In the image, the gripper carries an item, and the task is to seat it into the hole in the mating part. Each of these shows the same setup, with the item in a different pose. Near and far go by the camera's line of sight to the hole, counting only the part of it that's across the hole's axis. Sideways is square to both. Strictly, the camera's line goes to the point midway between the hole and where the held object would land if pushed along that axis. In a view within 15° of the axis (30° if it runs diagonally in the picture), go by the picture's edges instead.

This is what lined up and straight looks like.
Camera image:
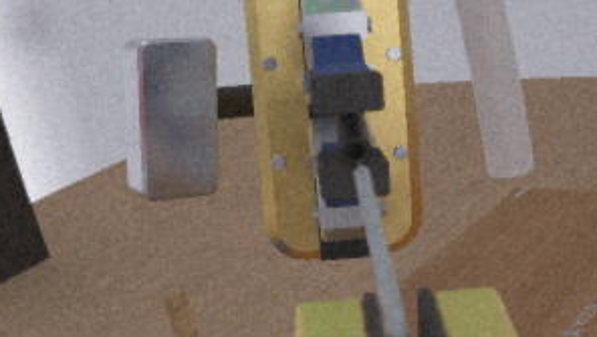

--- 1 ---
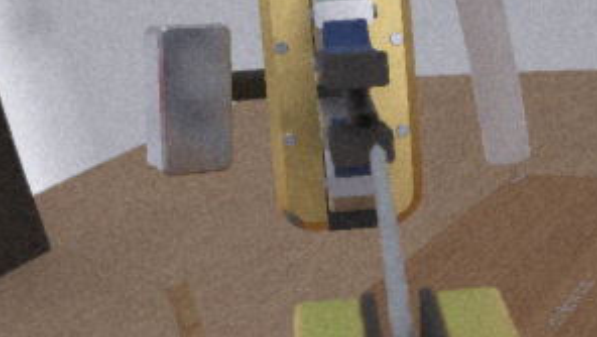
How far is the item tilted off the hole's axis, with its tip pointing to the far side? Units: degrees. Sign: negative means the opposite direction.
-2.7
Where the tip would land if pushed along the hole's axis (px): (363, 104)

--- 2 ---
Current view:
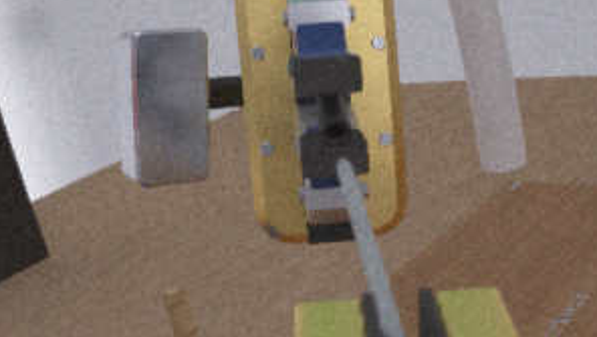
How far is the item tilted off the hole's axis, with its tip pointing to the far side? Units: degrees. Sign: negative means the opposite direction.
-1.9
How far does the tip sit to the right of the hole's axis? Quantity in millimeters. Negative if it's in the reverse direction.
0.2
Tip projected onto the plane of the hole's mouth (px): (336, 133)

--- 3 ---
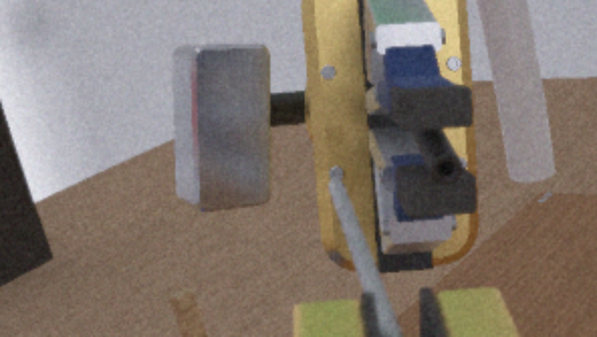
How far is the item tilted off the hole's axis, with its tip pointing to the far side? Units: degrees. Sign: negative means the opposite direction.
1.0
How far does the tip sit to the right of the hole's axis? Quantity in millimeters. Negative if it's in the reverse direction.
-24.2
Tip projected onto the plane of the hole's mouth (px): (332, 176)

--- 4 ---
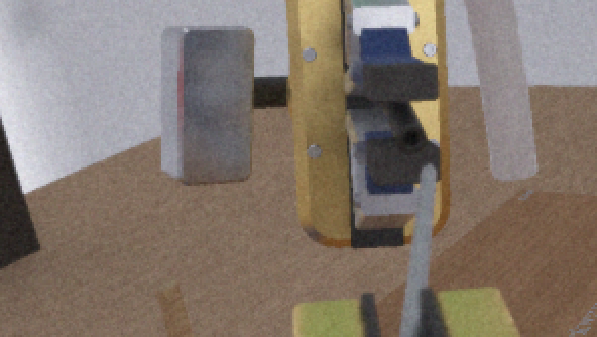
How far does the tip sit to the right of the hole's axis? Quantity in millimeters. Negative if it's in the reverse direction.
1.4
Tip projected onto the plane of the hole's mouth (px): (418, 139)

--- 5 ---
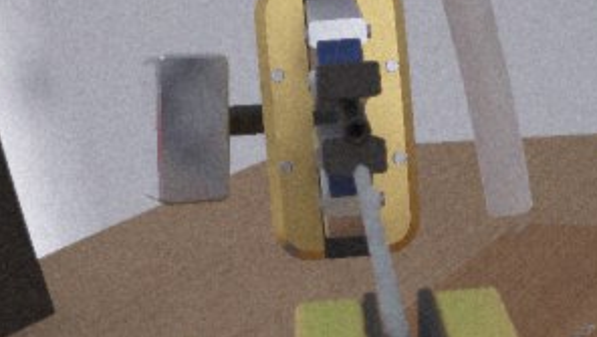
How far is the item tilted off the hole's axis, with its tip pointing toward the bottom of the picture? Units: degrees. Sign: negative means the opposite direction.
-4.6
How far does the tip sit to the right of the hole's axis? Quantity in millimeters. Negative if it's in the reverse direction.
-1.7
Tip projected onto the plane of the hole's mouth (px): (350, 132)

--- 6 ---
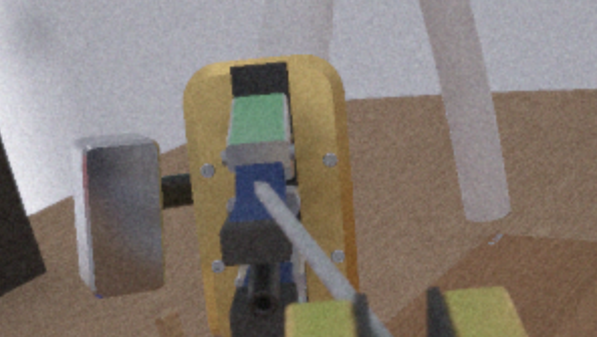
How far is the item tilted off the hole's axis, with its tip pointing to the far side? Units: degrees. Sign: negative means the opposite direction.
3.1
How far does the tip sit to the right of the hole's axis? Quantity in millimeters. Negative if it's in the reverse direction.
-3.3
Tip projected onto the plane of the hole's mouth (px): (256, 179)

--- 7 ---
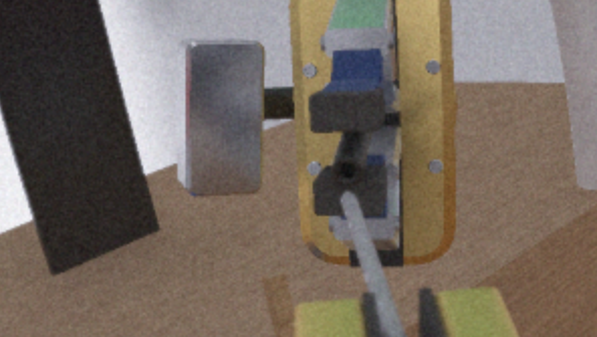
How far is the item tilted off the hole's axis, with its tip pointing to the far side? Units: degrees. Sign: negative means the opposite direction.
8.8
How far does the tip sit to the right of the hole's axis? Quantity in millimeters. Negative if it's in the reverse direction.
0.9
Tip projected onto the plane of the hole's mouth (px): (350, 176)
